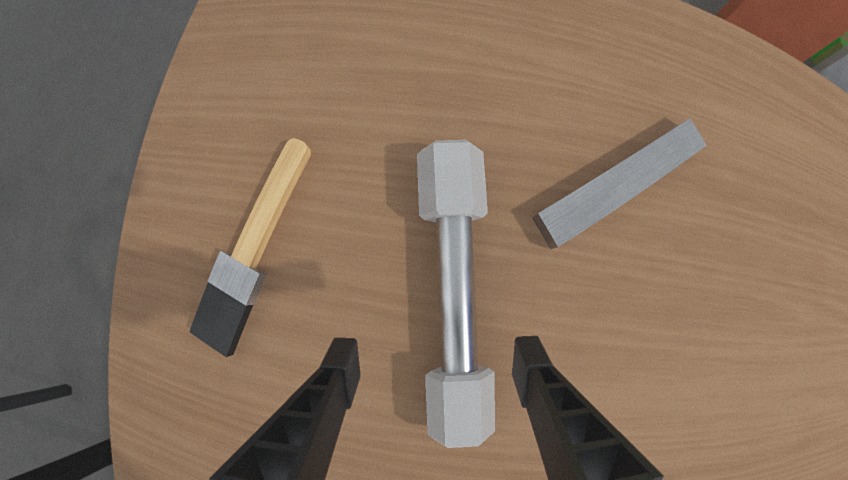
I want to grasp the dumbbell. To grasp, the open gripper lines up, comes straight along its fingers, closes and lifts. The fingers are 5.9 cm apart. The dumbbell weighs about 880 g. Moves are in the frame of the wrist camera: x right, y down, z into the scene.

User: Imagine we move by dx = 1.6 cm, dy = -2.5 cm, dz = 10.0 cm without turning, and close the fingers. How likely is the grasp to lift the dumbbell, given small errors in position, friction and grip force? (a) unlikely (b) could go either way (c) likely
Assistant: a
